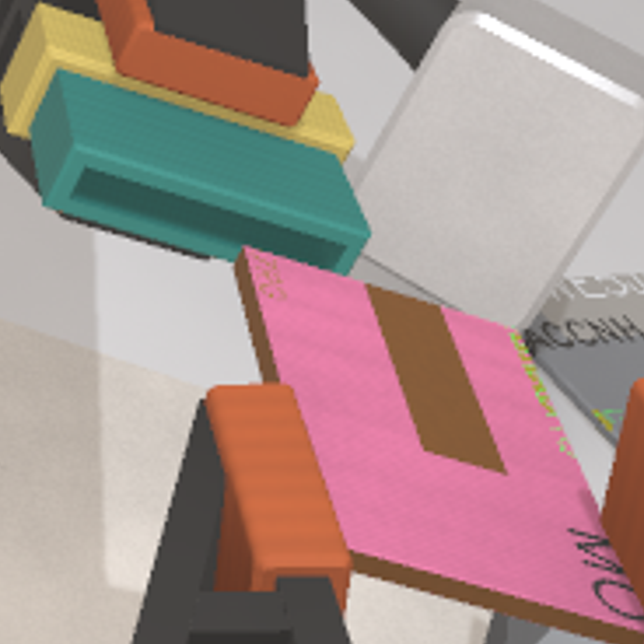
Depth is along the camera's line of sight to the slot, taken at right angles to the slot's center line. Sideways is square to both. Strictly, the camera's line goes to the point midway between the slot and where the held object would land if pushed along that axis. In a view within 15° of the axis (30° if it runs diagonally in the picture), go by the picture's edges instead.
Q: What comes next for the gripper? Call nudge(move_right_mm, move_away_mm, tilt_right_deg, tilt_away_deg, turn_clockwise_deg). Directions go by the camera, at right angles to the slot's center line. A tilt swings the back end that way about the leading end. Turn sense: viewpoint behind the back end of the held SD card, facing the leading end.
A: nudge(-10.7, 0.4, 2, 0, 0)
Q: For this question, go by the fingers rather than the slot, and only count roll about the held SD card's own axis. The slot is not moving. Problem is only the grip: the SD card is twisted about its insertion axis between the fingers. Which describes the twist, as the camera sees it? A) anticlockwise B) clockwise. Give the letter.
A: B
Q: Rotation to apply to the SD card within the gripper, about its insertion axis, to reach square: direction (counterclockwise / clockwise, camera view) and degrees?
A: counterclockwise, 20°
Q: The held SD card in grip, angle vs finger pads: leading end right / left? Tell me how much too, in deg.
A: right, 2°
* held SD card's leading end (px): x=375, y=296
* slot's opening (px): x=209, y=222
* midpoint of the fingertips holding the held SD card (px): x=442, y=482
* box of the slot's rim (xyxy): [68, 166, 347, 277]
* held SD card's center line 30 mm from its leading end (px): x=476, y=575
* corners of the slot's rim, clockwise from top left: x=84, y=166, x=347, y=245, x=329, y=277, x=68, y=199
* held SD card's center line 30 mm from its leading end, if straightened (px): x=493, y=568
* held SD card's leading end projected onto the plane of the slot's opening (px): x=324, y=178
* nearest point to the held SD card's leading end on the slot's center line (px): x=248, y=343
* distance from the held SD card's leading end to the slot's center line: 10.7 mm
